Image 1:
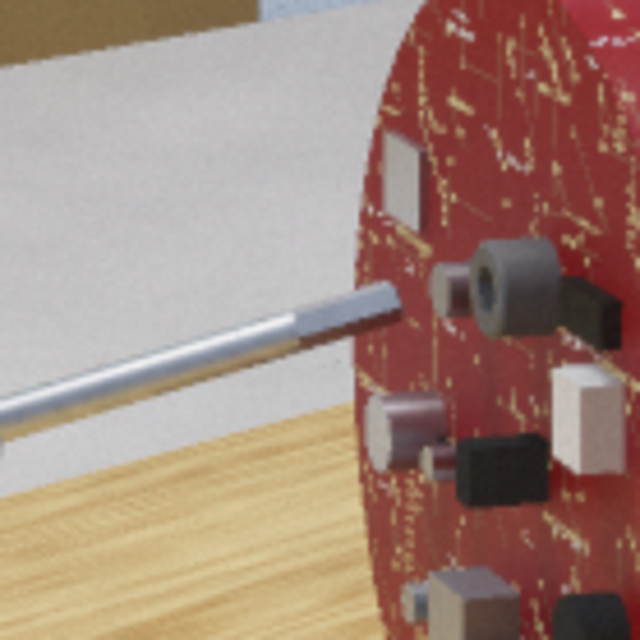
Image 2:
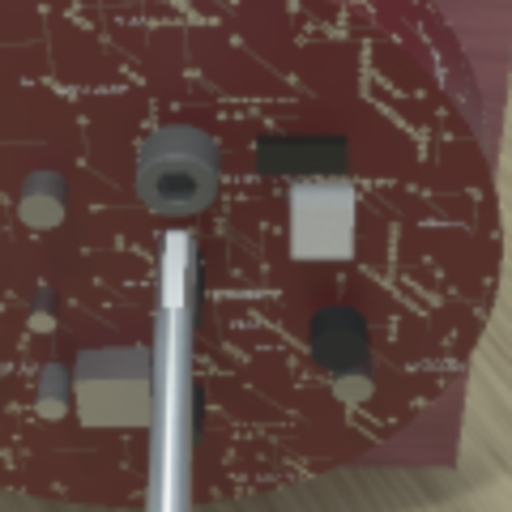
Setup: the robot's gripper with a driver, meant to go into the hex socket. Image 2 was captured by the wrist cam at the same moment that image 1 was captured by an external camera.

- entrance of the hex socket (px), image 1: (485, 290)
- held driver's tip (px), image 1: (395, 300)
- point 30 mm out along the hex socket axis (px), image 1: (166, 315)
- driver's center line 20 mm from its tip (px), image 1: (187, 363)
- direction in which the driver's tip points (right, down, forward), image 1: [0.93, -0.27, 0.25]
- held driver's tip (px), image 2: (177, 239)
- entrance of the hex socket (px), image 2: (176, 187)
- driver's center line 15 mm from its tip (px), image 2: (173, 358)
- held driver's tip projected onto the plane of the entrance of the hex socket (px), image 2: (181, 188)
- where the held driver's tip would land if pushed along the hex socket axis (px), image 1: (487, 293)
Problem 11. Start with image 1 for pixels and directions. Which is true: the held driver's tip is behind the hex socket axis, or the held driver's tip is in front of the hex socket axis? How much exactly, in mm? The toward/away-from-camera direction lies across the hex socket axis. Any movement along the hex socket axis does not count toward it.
in front, 0.4 mm
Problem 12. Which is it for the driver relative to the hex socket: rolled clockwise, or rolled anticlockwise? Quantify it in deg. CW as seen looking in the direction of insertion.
Unclear from this view: probably between 9 deg clockwise and 19 deg anticlockwise. I'd look again from closer, or from another side.
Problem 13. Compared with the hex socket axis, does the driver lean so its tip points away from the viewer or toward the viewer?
toward
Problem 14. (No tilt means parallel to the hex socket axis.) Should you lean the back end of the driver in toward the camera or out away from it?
toward
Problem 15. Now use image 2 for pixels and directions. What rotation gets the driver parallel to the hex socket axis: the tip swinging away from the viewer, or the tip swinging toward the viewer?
away
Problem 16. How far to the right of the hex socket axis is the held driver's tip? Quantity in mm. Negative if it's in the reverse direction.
+0.5
